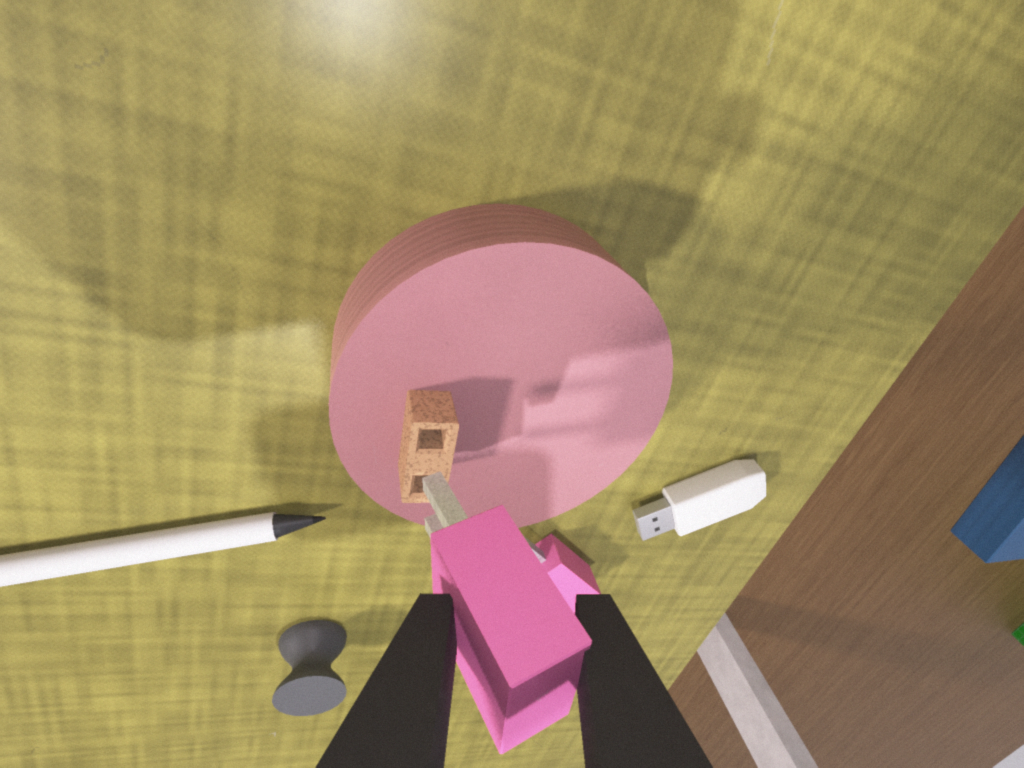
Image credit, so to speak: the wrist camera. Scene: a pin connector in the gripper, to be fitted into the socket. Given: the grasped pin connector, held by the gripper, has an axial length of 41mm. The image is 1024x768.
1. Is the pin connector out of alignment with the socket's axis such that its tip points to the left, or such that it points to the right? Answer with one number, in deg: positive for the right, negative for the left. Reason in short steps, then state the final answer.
Tip at [432, 501]
30 mm back along its center line: [507, 636]
If it were straight, that would be at [455, 642]
The difference has a component of 53.6 px to the right
At about 6.49 px/mm, that's 53.6 / 6.49 = 8.3 mm
Its back end leans asin(8.3 / 30) = 16° that way, so its tip points to the left
Answer: -16
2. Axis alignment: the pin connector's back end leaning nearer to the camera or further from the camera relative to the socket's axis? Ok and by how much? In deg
Further, 8 degrees
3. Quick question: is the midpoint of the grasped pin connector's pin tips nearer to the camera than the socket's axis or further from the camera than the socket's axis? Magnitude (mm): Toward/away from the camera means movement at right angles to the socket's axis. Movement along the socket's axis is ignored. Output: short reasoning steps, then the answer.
Tip at [432, 501], socket at [429, 464]
Gap along the axis ≈ 9.1 mm
Pushed straight in, it lands at [427, 469]
Its miss has a component of 4.4 px further from the camera
Scale that way ≈ 3.65 px/mm
Offset = 4.4 / 3.65 = 1.2 mm
Answer: Further, 1.2 mm
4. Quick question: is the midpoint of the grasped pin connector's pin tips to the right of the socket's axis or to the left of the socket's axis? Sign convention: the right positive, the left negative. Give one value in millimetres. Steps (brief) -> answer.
Tip at [432, 501], socket at [429, 464]
Gap along the axis ≈ 9.1 mm
Pushed straight in, it lands at [427, 469]
Its miss has a component of 2.6 px to the left
Scale that way ≈ 4.94 px/mm
Offset = 2.6 / 4.94 = 0.5 mm
Answer: -0.5
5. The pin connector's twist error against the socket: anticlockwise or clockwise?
The twist error is anticlockwise.
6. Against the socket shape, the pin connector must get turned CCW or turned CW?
CW
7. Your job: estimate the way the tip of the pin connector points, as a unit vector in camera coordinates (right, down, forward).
[-0.49, -0.59, 0.65]
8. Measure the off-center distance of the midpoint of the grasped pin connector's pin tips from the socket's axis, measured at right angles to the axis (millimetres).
1.3 mm
